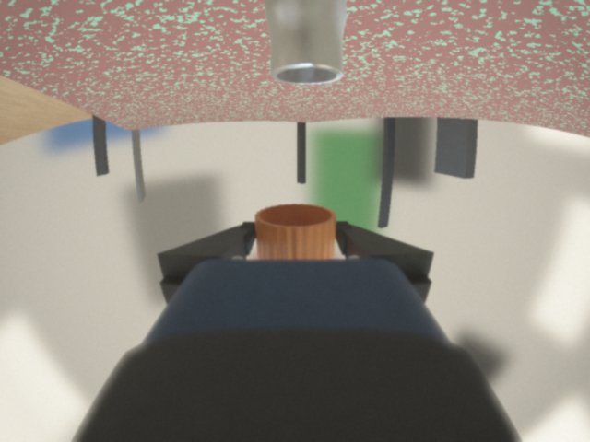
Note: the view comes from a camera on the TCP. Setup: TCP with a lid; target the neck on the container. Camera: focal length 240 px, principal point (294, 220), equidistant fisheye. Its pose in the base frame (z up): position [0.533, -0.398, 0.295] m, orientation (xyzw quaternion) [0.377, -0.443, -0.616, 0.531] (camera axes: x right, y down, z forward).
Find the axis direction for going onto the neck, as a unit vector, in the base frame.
[0.00, 0.00, -1.00]
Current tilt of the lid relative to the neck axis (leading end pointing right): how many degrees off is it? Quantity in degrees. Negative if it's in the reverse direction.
0
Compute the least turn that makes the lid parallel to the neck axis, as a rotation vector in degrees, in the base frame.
[0, 0, 0]
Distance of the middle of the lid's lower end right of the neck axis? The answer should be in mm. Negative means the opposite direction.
-6.1
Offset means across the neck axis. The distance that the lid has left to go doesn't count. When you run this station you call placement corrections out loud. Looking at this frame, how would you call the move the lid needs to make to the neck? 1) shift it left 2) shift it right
2
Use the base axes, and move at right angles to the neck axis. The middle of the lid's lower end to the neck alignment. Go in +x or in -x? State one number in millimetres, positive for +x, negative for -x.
-5.0
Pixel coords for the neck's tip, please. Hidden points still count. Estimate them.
(306, 76)
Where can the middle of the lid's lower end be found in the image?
(295, 213)
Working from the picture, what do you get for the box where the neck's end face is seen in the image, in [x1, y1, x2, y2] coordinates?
[271, 66, 341, 84]
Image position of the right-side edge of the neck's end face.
(341, 77)
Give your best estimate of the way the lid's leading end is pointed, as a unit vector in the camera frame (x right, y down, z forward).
[0.00, -0.95, -0.32]
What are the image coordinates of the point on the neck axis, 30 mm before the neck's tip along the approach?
(307, 131)
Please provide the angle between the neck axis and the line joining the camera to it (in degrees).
74°
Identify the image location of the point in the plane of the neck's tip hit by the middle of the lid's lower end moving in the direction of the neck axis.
(294, 74)
